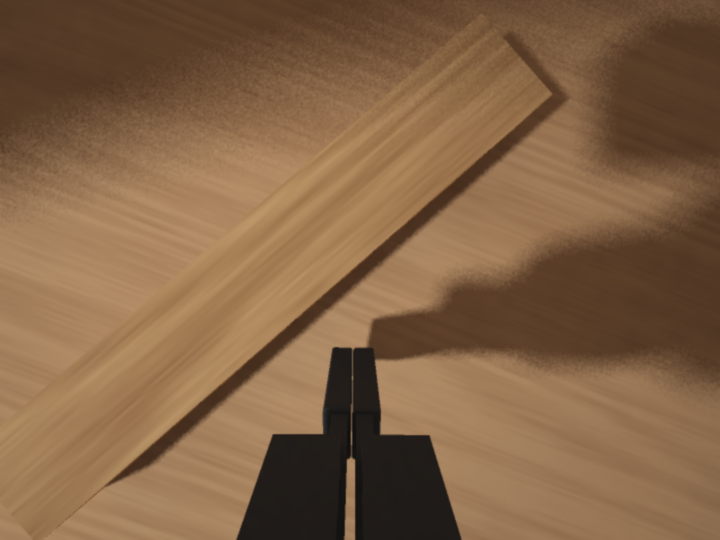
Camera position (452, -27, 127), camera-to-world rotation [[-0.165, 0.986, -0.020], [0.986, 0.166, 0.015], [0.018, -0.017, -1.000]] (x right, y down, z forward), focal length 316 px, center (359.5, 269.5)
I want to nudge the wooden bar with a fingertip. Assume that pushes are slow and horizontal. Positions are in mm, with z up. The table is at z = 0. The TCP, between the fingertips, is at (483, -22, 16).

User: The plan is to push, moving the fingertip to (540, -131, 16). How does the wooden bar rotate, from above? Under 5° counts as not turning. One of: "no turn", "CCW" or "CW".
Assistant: CW

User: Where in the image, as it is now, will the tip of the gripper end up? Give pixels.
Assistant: (12, 479)

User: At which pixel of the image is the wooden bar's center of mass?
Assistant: (275, 272)

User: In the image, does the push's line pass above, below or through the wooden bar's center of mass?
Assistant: Below it
